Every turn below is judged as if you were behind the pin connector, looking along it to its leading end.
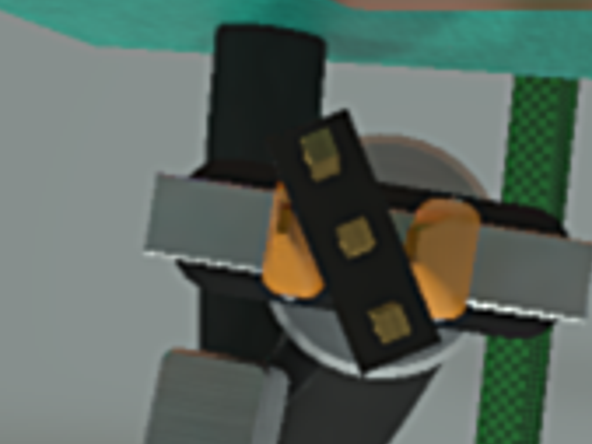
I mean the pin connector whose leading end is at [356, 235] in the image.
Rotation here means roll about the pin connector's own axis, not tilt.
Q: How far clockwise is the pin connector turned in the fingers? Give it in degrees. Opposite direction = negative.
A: 31
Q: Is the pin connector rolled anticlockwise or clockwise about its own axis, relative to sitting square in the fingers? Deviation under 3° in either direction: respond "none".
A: clockwise
